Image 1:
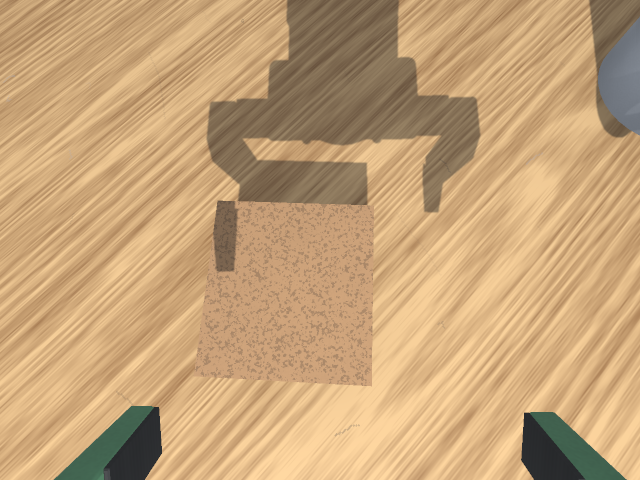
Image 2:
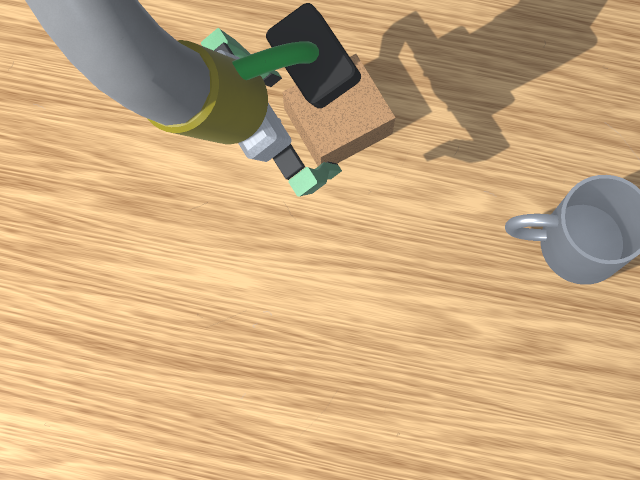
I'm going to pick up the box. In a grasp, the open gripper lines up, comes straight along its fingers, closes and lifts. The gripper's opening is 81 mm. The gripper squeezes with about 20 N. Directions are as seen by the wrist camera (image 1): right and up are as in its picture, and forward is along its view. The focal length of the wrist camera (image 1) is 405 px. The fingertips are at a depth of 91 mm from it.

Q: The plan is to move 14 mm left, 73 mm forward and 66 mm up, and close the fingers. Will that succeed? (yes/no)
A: no

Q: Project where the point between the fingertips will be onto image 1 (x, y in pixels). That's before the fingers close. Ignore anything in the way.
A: [294, 183]

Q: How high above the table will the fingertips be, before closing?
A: 46 mm

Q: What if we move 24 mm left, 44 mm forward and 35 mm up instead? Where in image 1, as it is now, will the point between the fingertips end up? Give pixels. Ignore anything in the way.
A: [261, 264]
